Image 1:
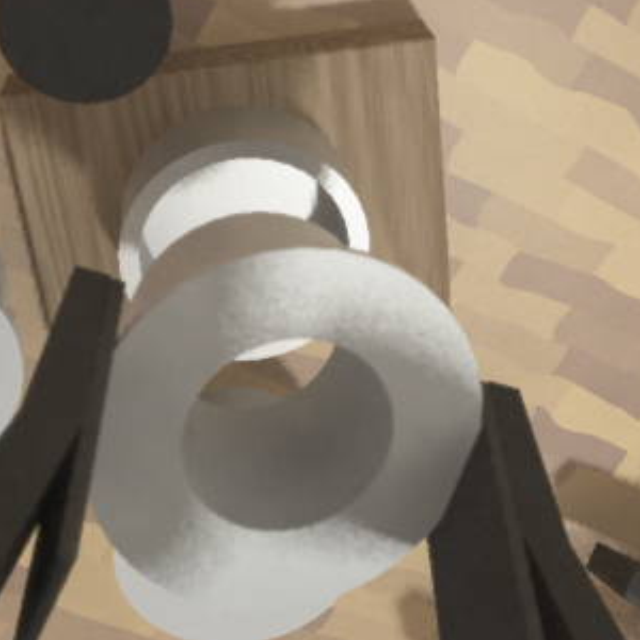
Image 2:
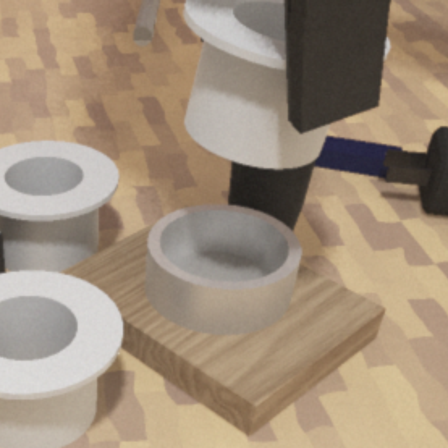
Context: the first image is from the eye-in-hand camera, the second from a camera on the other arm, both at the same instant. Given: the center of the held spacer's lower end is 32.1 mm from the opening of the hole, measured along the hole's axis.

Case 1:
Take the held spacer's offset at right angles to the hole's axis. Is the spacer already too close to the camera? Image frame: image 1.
Yes
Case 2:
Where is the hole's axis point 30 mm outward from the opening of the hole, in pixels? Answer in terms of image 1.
(258, 353)
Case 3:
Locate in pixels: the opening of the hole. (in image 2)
(223, 243)
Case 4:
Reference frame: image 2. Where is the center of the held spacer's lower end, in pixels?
(252, 132)
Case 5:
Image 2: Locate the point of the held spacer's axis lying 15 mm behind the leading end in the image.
(269, 77)
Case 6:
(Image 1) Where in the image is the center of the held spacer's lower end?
(251, 328)
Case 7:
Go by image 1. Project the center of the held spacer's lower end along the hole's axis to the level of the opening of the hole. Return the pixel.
(239, 225)
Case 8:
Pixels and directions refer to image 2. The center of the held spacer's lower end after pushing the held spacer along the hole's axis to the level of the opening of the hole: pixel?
(235, 235)
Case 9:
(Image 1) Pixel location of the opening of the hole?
(245, 254)
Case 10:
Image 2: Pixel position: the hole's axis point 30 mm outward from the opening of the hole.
(238, 148)
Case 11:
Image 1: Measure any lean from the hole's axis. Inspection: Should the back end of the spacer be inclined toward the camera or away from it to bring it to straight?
The back end should be inclined 5° away from the camera.
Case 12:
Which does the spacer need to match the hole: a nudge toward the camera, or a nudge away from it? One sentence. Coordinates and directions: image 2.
It needs a nudge toward the camera.
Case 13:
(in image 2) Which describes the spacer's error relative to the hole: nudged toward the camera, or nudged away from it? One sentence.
It's nudged away from the camera.
